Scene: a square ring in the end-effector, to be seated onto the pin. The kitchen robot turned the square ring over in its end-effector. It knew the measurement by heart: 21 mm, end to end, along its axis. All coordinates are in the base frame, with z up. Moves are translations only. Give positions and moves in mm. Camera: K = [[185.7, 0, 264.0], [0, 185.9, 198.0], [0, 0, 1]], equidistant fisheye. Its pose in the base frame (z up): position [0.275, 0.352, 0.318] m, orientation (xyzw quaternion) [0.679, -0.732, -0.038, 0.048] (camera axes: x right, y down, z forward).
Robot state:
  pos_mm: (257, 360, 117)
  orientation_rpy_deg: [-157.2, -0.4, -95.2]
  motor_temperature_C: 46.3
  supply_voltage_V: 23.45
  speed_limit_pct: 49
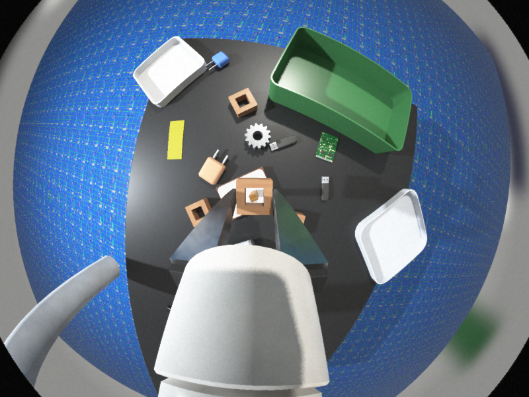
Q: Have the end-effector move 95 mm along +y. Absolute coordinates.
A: (257, 455, 117)
